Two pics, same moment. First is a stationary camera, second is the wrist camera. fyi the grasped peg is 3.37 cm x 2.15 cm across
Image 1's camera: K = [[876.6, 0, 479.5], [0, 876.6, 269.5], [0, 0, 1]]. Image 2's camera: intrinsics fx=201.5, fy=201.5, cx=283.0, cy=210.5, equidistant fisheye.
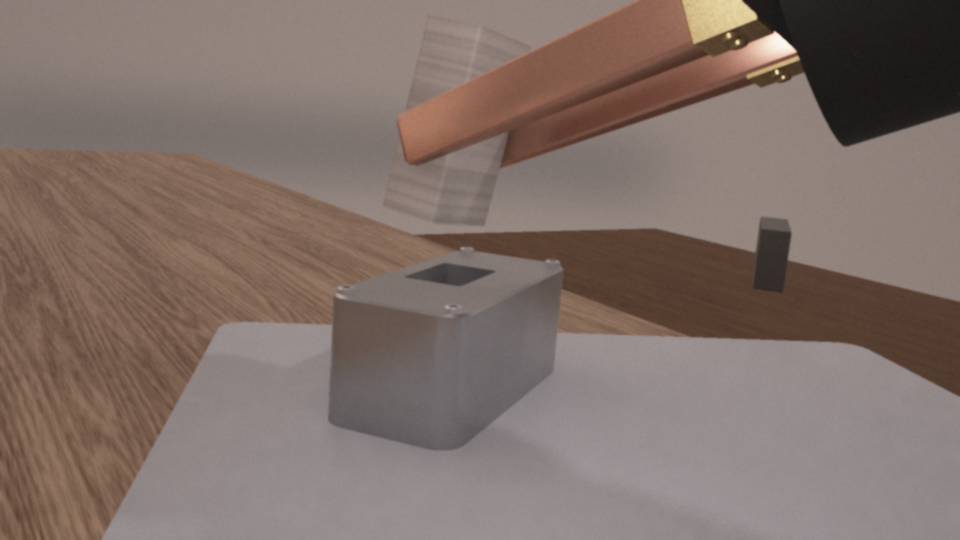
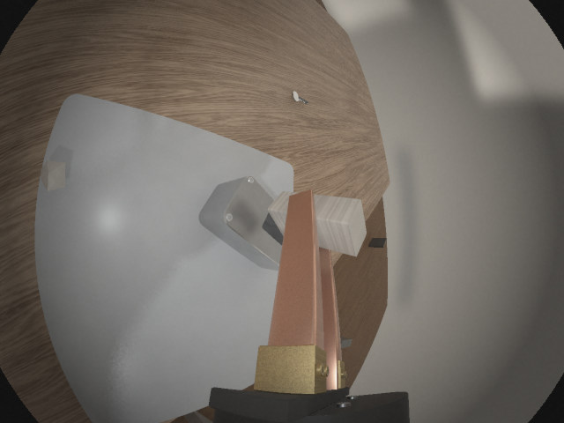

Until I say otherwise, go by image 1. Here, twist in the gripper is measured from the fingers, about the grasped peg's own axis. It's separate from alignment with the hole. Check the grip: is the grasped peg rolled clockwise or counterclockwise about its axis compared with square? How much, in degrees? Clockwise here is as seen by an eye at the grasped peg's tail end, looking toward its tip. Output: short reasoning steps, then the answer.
Across its tip, its midline runs from x=410, y=208 to x=460, y=225
Square in the fingers, that would run from x=410, y=208 to x=460, y=225
So it's rolled about 0°
Answer: 0°
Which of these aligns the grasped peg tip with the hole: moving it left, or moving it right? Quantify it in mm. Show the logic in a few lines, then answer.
Tip at x=434, y=216, hole at x=451, y=273
Gap along the axis ≈ 23.8 mm
Pushed straight in, it lands at x=430, y=284
Its miss has a component of 20.6 px left
Scale that way ≈ 2.78 px/mm
Offset = 20.6 / 2.78 = 7.4 mm
Answer: right, 7.4 mm
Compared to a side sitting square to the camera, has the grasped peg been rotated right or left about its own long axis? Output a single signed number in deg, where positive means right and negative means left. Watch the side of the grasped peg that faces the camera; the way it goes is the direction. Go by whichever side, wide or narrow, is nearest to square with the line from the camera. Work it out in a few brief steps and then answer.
Across its tip, its midline runs from x=410, y=208 to x=460, y=225
Square to the camera, that would run from x=404, y=208 to x=465, y=224
So it's rolled about 34° left
Answer: -34
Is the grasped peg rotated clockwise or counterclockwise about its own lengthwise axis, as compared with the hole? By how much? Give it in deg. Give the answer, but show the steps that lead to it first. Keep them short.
Across its tip, its midline runs from x=410, y=208 to x=460, y=225
Matched to the hole, that would run from x=407, y=208 to x=462, y=225
So it's rolled about 10° clockwise
Answer: clockwise, 10°
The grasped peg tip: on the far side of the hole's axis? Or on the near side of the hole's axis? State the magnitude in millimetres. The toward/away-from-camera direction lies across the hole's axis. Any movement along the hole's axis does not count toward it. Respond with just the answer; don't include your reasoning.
near side, 20.0 mm
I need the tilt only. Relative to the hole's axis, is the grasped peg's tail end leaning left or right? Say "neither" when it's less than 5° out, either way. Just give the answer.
right
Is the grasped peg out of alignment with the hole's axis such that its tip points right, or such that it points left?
left
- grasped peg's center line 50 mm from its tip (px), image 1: x=471, y=71
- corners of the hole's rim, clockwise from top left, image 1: x=402, y=277, x=444, y=262, x=497, y=271, x=460, y=286
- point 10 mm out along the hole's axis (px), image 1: x=453, y=247
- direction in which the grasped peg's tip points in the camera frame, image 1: [-0.25, 0.95, 0.17]
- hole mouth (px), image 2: x=277, y=227
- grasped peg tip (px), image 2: x=283, y=215
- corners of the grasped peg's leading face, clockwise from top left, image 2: x=282, y=190, x=297, y=219, x=284, y=238, x=267, y=209
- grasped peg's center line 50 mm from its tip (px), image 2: x=340, y=225
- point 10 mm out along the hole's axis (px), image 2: x=285, y=227
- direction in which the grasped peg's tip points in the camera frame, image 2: [-0.75, -0.13, 0.65]
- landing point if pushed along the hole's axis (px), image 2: x=263, y=215
